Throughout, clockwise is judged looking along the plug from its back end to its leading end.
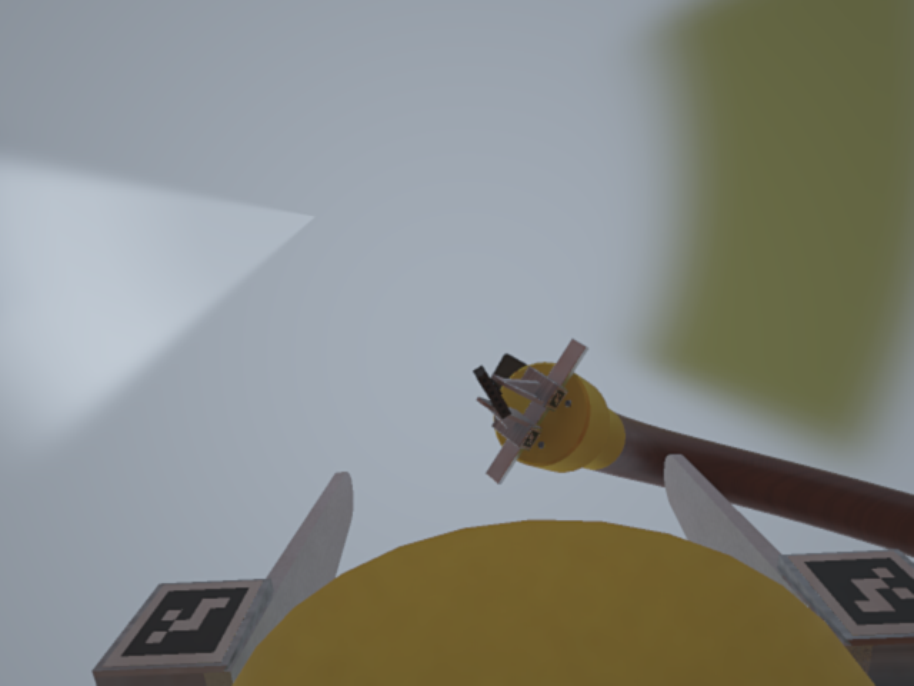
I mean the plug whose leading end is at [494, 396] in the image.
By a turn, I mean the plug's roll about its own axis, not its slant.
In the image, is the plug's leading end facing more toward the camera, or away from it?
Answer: Toward
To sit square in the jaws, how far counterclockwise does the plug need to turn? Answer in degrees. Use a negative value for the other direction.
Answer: -26
